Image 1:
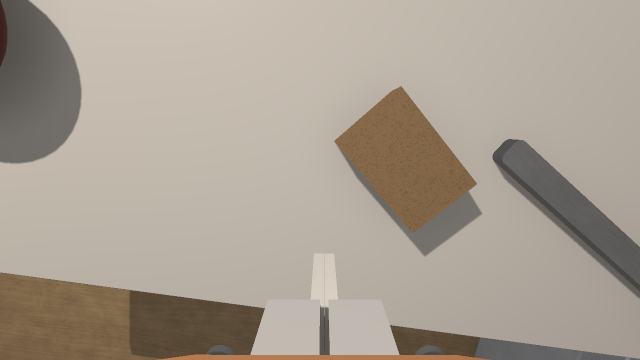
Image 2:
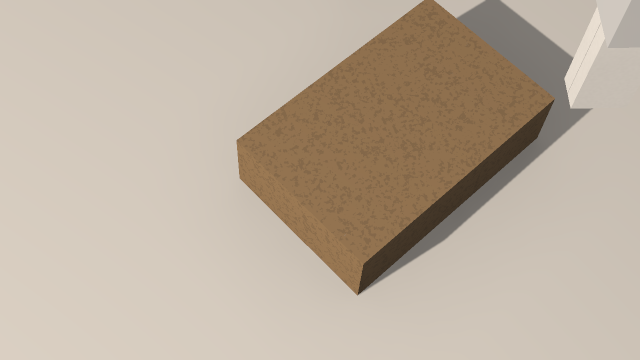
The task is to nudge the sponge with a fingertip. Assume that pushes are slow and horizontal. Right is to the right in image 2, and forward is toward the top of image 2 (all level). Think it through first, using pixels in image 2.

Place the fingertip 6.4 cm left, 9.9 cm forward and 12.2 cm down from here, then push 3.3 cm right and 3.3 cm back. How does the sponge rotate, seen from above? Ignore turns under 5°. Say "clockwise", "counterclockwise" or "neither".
Center of mass: [395, 139]
Path: [301, 58] to [389, 130]
Looking along the push, its line passes 0.1 cm right of the center of mass.
That leaves almost no lever to turn it.
Answer: neither
